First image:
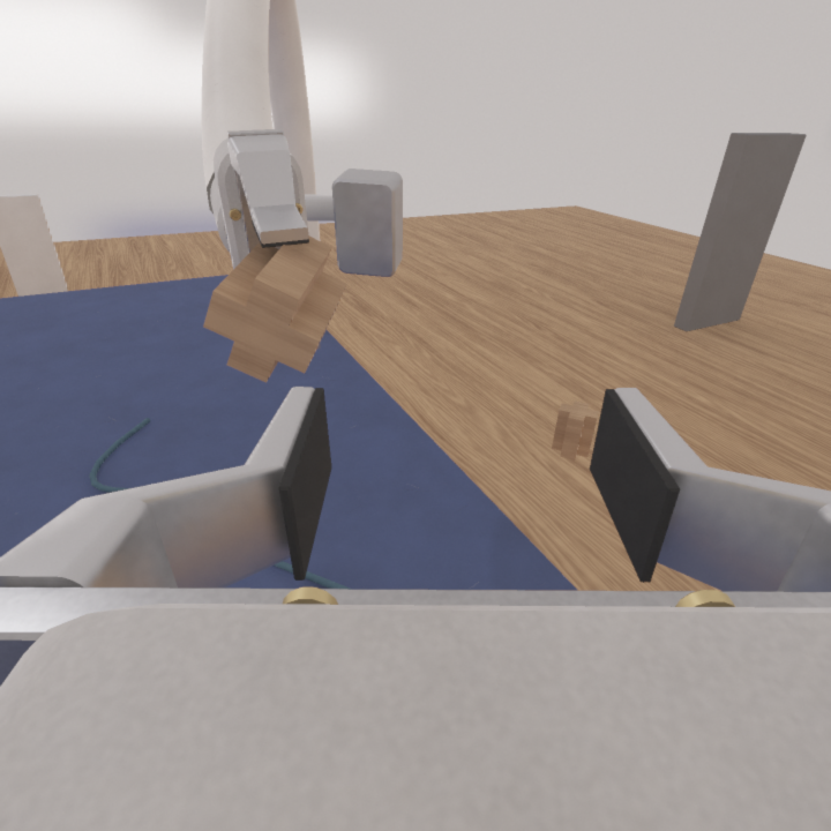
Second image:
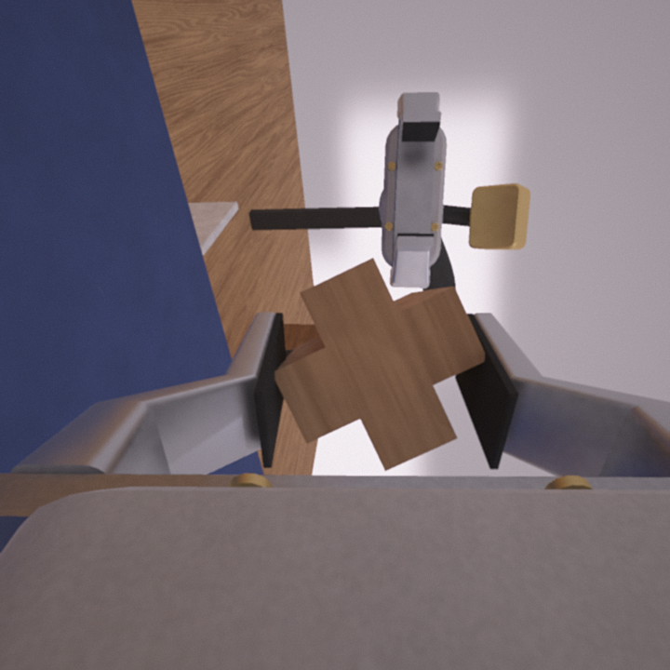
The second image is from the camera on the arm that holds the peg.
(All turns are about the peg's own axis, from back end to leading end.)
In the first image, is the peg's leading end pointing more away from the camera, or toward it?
Toward
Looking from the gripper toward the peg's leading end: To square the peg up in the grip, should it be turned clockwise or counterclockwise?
Clockwise
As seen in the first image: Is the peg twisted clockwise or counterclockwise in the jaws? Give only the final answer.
Clockwise
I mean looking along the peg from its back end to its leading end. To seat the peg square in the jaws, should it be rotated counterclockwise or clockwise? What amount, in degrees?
26 degrees clockwise
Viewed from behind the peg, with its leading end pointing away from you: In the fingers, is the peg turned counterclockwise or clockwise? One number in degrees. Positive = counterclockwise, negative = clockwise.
26
